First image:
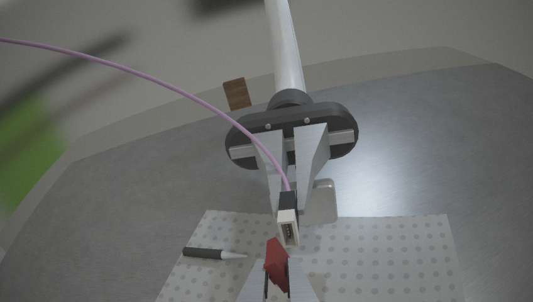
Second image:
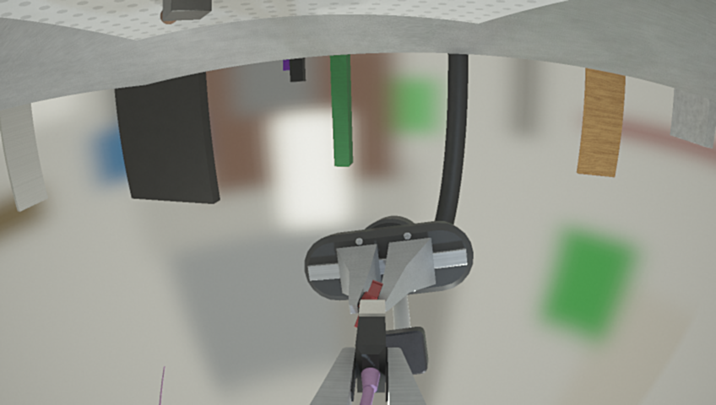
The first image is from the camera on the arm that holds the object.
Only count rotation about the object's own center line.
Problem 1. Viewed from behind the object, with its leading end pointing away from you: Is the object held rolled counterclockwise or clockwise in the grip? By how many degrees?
counterclockwise, 27 degrees
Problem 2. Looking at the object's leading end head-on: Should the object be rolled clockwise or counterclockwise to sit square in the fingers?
counterclockwise
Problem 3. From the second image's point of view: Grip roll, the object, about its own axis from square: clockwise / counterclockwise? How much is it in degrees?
clockwise, 27 degrees
